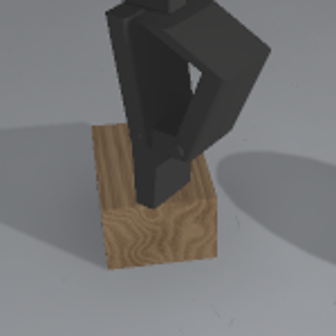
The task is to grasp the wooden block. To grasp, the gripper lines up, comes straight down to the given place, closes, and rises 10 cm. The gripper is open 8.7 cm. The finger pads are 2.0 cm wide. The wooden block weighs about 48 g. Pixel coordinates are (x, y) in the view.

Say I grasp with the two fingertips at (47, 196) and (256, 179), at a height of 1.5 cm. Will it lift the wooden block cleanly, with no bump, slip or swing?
Yes.
